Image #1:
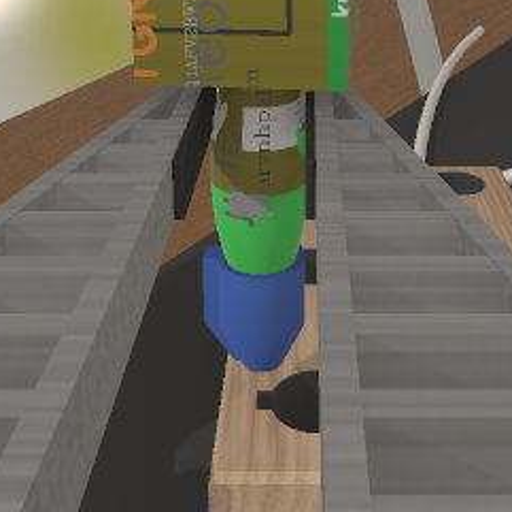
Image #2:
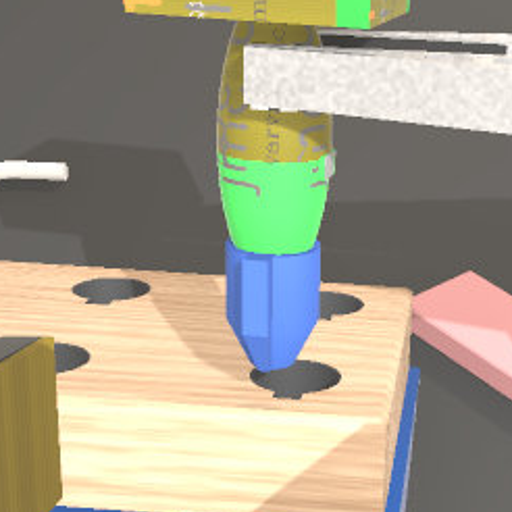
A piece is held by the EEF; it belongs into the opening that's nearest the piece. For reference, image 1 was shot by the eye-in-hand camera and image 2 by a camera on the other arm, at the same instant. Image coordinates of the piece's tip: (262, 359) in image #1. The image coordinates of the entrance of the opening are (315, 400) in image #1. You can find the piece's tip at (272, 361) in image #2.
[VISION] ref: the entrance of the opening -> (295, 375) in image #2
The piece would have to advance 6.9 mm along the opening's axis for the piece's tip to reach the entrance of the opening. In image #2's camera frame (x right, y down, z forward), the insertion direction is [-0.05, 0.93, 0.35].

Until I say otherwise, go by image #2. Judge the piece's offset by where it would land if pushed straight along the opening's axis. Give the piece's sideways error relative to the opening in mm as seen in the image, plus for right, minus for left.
-4.5 mm
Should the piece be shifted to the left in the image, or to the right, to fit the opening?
It should be shifted to the right.
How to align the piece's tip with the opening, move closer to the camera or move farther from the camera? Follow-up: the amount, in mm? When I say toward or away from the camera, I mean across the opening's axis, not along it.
10.0 mm farther
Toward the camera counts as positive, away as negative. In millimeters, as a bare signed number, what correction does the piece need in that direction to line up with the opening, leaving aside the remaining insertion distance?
-10.0
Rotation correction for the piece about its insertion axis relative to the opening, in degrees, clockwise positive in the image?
-6
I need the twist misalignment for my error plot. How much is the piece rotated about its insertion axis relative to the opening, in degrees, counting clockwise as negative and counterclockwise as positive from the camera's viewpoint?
-6°
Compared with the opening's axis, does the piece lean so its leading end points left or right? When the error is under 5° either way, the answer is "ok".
ok
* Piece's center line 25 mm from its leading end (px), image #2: (273, 230)
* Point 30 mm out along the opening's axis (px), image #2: (298, 227)
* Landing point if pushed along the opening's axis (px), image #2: (271, 395)
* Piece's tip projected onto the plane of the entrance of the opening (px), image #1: (263, 389)
